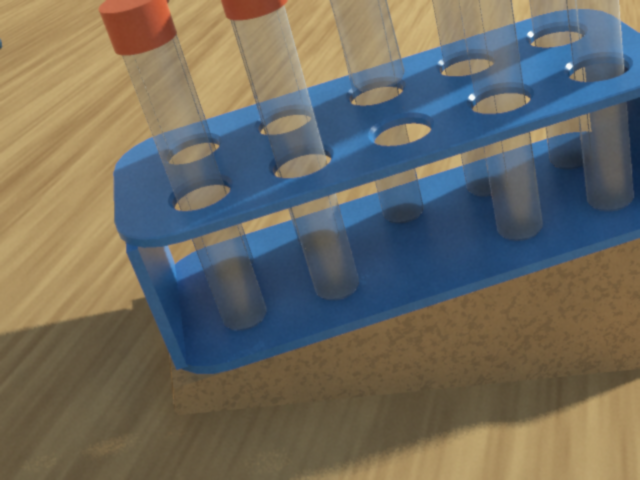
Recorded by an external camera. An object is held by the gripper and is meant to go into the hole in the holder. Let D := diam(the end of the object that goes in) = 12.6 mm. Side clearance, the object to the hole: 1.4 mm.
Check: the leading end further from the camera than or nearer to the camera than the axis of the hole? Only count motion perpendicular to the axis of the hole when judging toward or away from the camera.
nearer
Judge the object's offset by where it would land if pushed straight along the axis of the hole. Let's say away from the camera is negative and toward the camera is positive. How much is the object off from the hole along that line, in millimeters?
+8 mm
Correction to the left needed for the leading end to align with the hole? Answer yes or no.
no
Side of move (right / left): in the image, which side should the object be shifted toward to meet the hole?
Right
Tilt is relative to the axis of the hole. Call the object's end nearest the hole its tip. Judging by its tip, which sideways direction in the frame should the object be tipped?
Left
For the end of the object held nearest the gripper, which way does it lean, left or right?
left
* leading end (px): [379, 80]
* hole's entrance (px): [400, 128]
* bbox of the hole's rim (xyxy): [371, 114, 430, 143]
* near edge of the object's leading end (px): [381, 90]
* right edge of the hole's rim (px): [430, 121]
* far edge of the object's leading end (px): [377, 71]
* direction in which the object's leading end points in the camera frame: [0.27, 0.80, 0.53]
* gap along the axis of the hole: 18 mm
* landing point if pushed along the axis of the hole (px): [394, 144]
